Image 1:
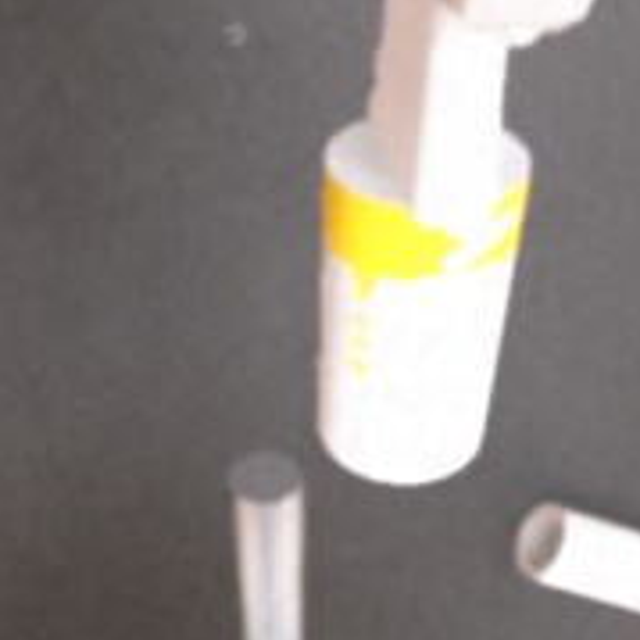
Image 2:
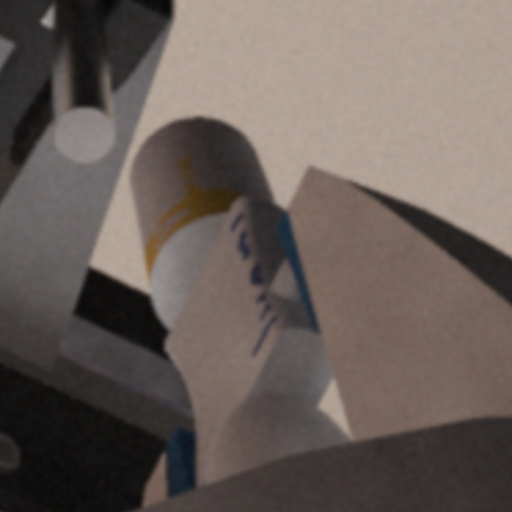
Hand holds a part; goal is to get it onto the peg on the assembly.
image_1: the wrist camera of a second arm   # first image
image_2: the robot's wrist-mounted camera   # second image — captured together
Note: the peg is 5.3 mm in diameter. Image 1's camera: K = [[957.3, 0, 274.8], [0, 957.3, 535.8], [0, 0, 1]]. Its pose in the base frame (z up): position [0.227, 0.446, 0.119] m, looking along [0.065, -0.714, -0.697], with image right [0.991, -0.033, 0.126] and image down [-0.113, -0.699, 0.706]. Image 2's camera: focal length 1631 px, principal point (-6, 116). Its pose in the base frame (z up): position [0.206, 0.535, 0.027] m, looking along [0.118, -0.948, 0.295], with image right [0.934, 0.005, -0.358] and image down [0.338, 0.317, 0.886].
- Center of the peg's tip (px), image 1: (264, 477)
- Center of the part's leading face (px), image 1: (398, 428)
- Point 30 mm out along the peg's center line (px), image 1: (246, 59)
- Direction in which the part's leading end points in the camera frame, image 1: [0.02, 0.67, 0.74]
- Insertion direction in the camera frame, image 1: [0.02, 0.63, 0.78]
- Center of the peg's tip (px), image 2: (84, 135)
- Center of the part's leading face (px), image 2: (195, 177)
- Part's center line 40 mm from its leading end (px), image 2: (267, 422)
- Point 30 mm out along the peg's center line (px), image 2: (94, 308)
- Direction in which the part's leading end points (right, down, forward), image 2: [0.00, -0.36, 0.93]
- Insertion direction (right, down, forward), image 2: [0.03, -0.40, 0.92]
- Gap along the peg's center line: 2.6 mm
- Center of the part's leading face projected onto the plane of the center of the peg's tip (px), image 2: (192, 164)
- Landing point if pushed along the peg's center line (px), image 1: (395, 453)
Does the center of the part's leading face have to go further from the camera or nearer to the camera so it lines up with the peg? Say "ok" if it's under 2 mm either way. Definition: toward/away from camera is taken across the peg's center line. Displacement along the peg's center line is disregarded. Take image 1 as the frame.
Nearer
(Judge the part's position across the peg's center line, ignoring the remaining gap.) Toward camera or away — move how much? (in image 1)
2.8 mm toward the camera.
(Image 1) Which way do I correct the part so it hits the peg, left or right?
left
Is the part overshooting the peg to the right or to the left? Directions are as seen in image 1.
right
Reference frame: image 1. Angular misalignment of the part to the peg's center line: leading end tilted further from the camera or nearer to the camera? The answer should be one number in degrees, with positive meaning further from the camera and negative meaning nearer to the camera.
-3
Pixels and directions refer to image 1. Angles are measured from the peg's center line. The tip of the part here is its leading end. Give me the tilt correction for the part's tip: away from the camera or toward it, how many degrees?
Away from the camera, 3°
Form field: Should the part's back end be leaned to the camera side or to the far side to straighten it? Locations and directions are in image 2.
The back end should be leaned 2° to the far side.
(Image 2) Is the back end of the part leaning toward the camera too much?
Yes
